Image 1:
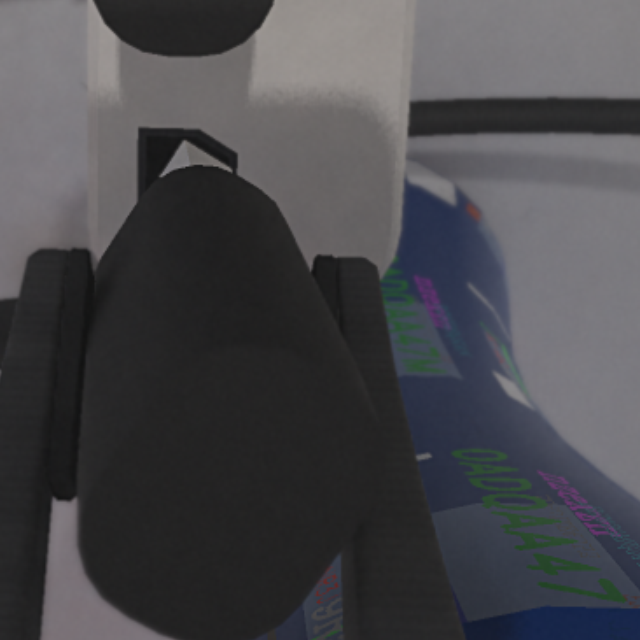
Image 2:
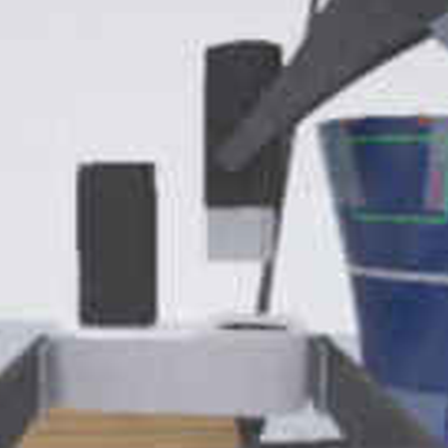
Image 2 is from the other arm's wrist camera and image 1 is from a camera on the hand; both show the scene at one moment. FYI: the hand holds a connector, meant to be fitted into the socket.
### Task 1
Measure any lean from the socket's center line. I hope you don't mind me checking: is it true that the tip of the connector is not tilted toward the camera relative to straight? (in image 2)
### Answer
No
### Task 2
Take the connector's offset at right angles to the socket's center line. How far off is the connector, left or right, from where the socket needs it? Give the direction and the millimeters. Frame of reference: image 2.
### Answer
2 mm left
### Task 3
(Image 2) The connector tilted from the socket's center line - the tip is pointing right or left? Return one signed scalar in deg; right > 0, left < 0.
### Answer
0
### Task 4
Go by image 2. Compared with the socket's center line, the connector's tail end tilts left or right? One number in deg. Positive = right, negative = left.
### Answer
0
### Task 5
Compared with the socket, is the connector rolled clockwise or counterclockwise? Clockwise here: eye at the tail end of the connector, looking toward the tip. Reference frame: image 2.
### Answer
Clockwise
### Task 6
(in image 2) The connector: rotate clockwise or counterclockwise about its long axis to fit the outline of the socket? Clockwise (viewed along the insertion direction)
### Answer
Counterclockwise
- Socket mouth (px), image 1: (186, 202)
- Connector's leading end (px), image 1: (182, 224)
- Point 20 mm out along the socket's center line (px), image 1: (181, 273)
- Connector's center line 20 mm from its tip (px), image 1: (197, 312)
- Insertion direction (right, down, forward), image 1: [0.03, -0.22, 0.98]
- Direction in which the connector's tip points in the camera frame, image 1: [-0.05, -0.21, 0.98]
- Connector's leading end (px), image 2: (243, 262)
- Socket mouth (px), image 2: (252, 327)
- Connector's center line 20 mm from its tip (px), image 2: (244, 162)
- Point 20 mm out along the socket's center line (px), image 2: (253, 227)
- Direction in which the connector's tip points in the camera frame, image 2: [0.00, 0.99, 0.12]
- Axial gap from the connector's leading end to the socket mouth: 13 mm
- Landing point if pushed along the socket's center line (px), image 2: (243, 326)
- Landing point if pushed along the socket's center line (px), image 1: (185, 182)
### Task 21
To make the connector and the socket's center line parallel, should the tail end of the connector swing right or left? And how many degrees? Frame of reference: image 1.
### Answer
5° left
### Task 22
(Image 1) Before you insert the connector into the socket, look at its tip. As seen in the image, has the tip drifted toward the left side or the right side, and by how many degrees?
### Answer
The left side, 5 degrees
